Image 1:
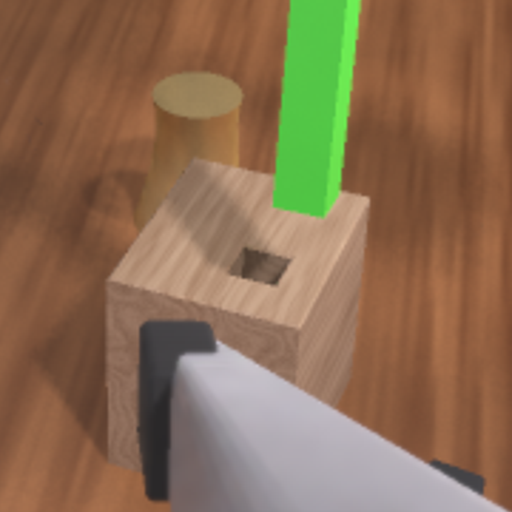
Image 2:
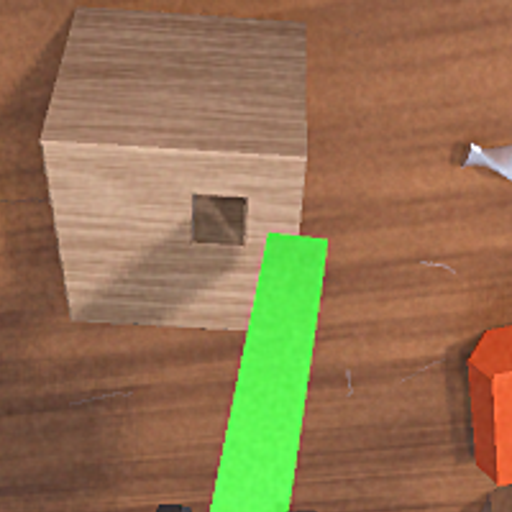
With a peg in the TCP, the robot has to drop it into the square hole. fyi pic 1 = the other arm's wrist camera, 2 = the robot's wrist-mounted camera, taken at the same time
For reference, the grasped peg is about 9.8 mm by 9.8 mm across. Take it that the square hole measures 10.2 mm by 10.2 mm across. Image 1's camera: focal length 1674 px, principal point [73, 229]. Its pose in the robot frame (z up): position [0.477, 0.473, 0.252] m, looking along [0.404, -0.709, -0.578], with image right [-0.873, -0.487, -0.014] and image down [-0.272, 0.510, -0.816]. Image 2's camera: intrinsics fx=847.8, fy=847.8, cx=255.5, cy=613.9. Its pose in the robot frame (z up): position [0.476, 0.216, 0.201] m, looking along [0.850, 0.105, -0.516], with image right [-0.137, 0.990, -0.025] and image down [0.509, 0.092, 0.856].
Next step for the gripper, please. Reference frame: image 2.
Swing the peg's rear end 6° right, pivoting on its tip. Move the peg 14.2 mm left and 12.2 mm away from the camera. Then guide it straight in.
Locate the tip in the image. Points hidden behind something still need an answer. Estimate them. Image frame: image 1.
[305, 201]
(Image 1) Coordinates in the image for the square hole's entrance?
[259, 264]
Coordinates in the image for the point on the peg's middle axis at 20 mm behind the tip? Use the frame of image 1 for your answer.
[315, 102]
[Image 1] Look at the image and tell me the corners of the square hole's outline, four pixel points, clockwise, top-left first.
[243, 245], [291, 256], [275, 284], [226, 272]
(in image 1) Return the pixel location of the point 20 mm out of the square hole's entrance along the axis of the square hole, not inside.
[264, 181]
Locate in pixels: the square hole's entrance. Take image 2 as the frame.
[218, 222]
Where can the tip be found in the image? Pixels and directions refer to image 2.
[295, 261]
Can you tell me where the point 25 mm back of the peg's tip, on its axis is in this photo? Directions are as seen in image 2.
[276, 367]
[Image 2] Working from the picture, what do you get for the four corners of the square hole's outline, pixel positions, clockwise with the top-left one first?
[191, 196], [245, 199], [243, 247], [192, 244]
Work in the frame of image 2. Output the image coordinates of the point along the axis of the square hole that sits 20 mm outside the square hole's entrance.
[213, 289]
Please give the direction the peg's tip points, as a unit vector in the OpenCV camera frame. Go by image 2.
[0.14, -0.85, 0.51]
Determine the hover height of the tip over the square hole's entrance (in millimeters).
27.5
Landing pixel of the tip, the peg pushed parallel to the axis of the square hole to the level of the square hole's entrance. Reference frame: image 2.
[295, 165]
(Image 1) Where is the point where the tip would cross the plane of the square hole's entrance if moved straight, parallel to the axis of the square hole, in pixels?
[296, 319]
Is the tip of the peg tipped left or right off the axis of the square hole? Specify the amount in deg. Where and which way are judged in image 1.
1° left
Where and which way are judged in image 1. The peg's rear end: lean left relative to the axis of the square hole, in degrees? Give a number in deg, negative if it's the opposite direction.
-1
